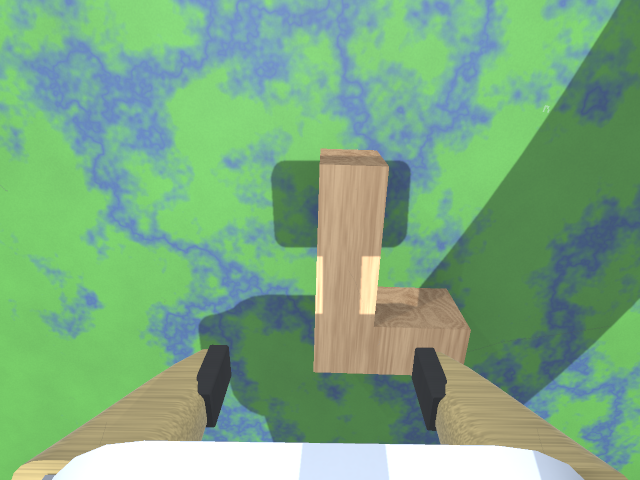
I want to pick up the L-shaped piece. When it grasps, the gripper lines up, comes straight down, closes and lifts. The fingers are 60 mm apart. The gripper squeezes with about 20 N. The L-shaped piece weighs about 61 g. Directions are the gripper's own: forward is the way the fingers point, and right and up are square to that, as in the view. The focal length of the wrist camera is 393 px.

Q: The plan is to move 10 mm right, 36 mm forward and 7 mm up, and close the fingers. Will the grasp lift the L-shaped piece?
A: Yes

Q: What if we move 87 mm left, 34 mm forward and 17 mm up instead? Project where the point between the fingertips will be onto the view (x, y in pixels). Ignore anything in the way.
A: (103, 265)

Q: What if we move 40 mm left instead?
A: (201, 360)

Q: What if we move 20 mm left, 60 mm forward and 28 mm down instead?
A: (281, 327)

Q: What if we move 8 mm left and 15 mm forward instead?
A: (299, 334)
